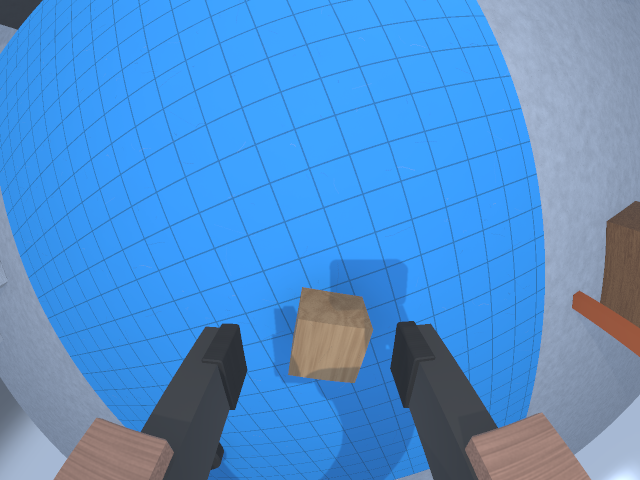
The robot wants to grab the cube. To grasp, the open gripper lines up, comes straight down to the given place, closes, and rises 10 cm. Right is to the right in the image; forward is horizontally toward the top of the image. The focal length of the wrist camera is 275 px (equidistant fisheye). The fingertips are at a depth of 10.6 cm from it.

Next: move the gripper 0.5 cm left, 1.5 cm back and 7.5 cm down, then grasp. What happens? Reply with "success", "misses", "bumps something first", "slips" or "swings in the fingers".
bumps something first
